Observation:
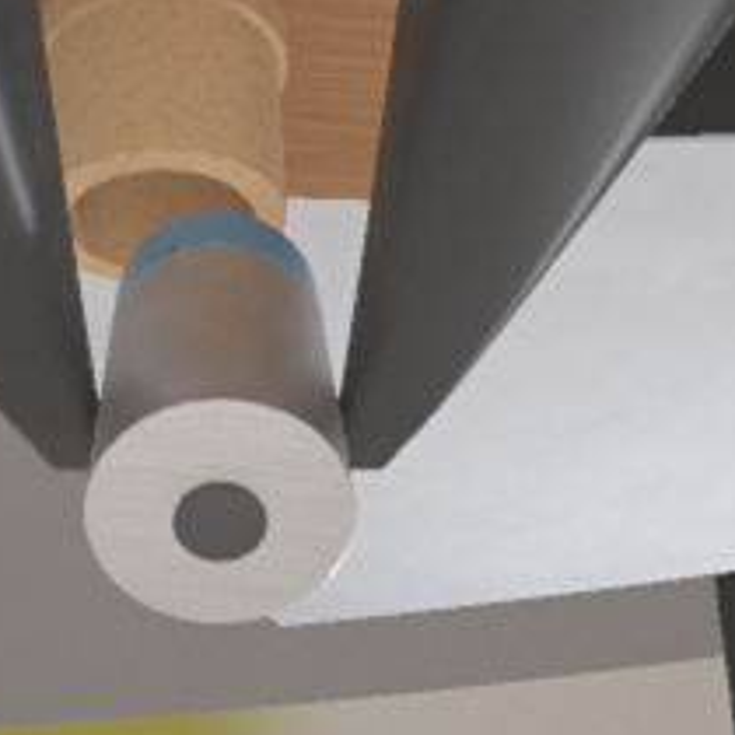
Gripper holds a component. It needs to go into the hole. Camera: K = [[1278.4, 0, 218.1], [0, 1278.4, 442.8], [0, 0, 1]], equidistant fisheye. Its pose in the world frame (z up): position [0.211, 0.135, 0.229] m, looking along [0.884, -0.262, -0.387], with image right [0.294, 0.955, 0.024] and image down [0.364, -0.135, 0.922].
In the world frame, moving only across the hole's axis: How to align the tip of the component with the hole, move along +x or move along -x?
+x
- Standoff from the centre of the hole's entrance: 25.1 mm
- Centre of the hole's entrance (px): (162, 223)
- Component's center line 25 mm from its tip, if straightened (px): (220, 447)
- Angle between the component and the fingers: 57 degrees
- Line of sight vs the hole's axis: 57 degrees
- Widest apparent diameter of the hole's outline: 189 px
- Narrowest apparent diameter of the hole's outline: 101 px
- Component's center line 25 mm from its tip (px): (218, 378)
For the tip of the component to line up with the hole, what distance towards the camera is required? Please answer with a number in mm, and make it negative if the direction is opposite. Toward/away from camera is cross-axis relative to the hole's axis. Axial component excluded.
-14.4
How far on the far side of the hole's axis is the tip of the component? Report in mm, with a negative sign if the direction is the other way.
-14.4
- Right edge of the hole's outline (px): (256, 222)
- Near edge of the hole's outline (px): (159, 169)
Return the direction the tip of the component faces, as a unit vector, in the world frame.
[0.57, -0.16, -0.81]
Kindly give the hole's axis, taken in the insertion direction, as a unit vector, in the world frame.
[0.00, 0.00, -1.00]
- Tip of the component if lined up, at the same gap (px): (162, 346)
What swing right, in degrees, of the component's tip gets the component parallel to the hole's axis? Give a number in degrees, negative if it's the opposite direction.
-1
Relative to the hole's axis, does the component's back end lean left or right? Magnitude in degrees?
1 degree left
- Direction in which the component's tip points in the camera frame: [-0.01, -0.52, 0.86]
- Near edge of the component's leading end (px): (218, 210)
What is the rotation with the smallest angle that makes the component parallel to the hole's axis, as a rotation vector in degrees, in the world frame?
[10, 35, 0]
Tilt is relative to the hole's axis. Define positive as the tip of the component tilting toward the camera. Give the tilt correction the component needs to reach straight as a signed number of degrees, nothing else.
36
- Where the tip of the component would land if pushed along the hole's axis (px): (213, 177)
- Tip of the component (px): (217, 305)
